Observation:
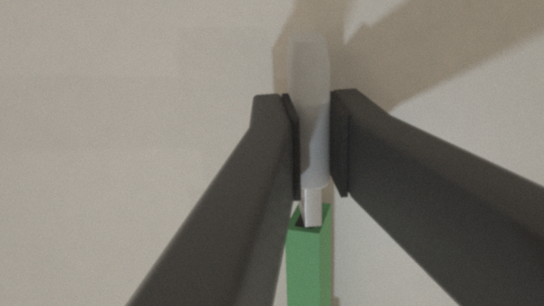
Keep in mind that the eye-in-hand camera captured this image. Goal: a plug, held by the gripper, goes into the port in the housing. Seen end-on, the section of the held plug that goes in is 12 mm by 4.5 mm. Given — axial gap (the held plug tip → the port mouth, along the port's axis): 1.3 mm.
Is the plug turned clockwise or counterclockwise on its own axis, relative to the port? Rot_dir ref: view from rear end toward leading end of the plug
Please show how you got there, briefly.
Across its leading end, its midline runs from (301, 216) to (318, 214)
Matched to the port, that would run from (301, 214) to (317, 216)
So it's rolled about 22° counterclockwise
Answer: counterclockwise
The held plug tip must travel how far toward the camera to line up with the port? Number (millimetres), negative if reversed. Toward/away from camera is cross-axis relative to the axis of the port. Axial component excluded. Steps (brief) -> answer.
Leading end at (309, 215), port at (308, 215)
Gap along the axis ≈ 1.3 mm
Pushed straight in, it lands at (309, 219)
Its miss has a component of 3.6 px toward the camera
Scale that way ≈ 1.83 px/mm
Offset = 3.6 / 1.83 = 2.0 mm
Answer: -2.0
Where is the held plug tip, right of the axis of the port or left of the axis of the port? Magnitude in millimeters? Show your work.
Leading end at (309, 215), port at (308, 215)
Gap along the axis ≈ 1.3 mm
Pushed straight in, it lands at (309, 219)
Its miss has a component of 0.9 px right
Scale that way ≈ 3.66 px/mm
Offset = 0.9 / 3.66 = 0.2 mm
Answer: right, 0.2 mm
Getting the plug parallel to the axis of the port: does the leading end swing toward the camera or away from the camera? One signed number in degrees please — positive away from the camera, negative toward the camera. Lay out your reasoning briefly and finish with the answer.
If it were straight, the plug would be seen about 61° from end-on
It's seen about 60° from end-on
Its rear end leans 61 - 60 = 1° toward the camera, so its leading end points away from the camera
Answer: -1
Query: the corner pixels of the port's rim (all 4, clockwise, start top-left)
(305, 204), (322, 206), (313, 228), (293, 226)
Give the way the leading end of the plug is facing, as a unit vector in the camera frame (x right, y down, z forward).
[0.05, 0.93, 0.35]
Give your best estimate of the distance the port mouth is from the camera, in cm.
13.6 cm
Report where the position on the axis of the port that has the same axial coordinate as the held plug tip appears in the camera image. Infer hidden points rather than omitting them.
(308, 211)
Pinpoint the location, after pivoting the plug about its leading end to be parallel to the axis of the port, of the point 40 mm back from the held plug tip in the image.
(307, 70)
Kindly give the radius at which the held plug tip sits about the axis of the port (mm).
2.0 mm
